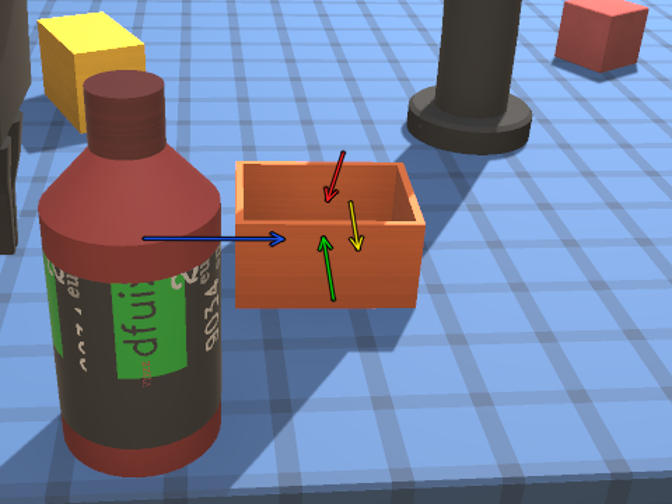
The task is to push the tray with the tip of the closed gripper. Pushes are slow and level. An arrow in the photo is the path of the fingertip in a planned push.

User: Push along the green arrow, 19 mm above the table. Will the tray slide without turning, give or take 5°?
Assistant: Yes.

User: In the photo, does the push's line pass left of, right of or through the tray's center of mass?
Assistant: Through it

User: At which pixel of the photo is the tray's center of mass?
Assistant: (322, 239)

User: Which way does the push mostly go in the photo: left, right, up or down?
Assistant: up

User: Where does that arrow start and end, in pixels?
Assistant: From (333, 299) to (323, 238)
